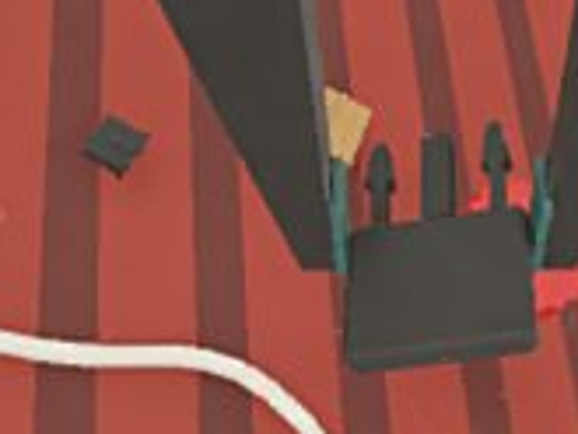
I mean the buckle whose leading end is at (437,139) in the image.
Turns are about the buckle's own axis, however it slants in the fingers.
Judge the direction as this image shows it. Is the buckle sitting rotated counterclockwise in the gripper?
Yes
